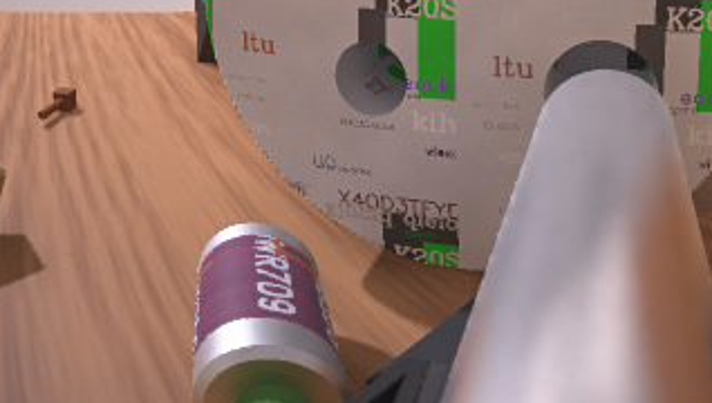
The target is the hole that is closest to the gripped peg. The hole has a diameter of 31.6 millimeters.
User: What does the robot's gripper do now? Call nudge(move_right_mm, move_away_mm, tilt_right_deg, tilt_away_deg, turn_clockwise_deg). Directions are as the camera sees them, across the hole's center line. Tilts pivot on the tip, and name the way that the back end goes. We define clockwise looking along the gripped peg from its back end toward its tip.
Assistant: nudge(-1.5, 0.0, 1, -1, 0)
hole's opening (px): (600, 95)
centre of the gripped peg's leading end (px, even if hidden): (606, 131)
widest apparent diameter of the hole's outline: 115 px
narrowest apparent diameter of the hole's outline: 108 px
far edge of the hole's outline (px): (599, 149)
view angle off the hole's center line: 15.5°
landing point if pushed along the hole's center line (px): (606, 96)
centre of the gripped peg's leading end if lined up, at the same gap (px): (599, 131)
